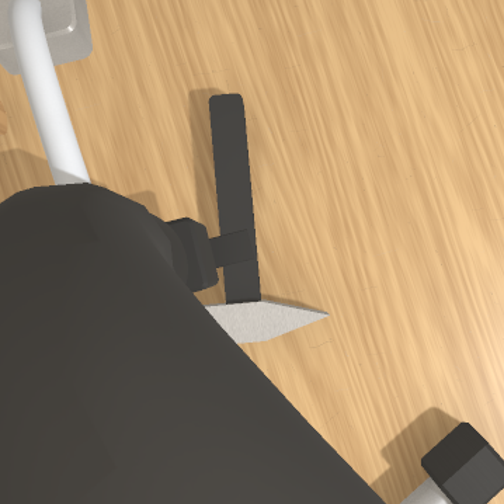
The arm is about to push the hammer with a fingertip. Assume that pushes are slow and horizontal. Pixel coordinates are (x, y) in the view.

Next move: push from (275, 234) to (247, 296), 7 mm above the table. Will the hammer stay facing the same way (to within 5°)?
No.
